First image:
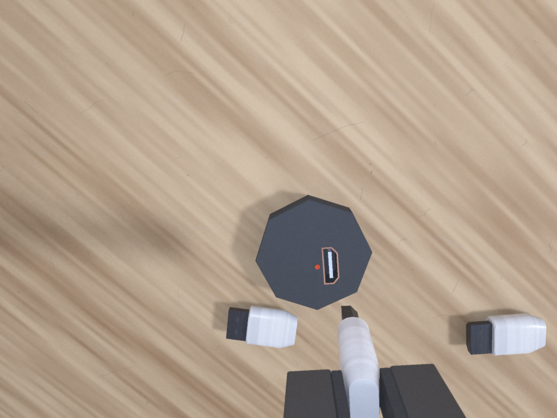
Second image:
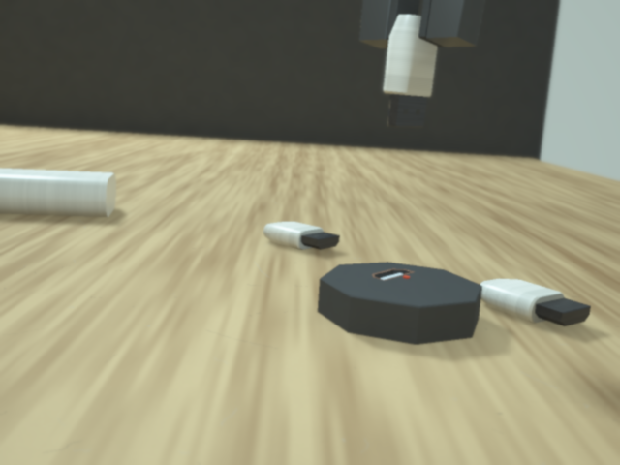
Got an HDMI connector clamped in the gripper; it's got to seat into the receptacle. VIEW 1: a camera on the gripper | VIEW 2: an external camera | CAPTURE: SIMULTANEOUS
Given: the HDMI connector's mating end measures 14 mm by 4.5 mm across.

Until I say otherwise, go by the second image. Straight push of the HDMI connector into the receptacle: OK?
Not yet. Move the HDMI connector 2.6 mm to the near side. Then push it straight in.
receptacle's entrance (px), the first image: [330, 265]
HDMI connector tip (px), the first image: [350, 327]
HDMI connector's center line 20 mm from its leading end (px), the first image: [358, 372]
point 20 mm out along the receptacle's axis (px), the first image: [335, 286]
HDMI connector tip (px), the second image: [403, 126]
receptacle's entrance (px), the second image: [391, 273]
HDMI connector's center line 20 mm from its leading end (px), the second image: [412, 54]
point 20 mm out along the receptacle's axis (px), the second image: [397, 207]
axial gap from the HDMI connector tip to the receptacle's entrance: 43.3 mm
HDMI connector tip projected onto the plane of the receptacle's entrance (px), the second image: [390, 271]
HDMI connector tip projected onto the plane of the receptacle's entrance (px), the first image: [335, 270]
